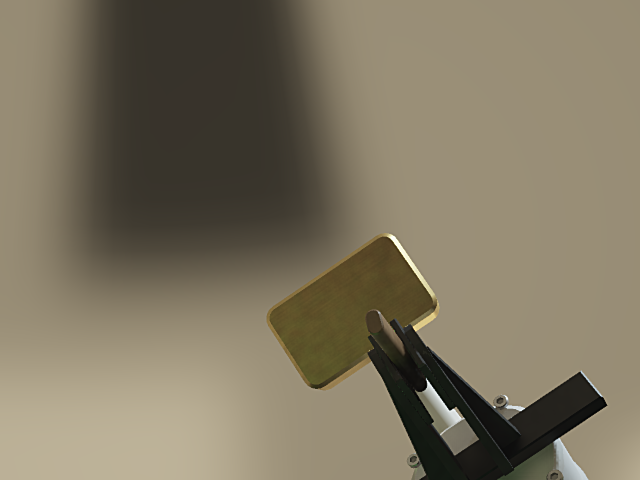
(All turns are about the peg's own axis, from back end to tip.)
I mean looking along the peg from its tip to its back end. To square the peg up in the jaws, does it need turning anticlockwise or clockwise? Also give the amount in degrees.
17 deg anticlockwise

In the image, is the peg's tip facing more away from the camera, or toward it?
toward

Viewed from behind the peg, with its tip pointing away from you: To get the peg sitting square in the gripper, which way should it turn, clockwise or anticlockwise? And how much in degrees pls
17 deg clockwise

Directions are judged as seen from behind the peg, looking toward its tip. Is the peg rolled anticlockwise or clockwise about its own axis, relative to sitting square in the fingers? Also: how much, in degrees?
17 deg anticlockwise
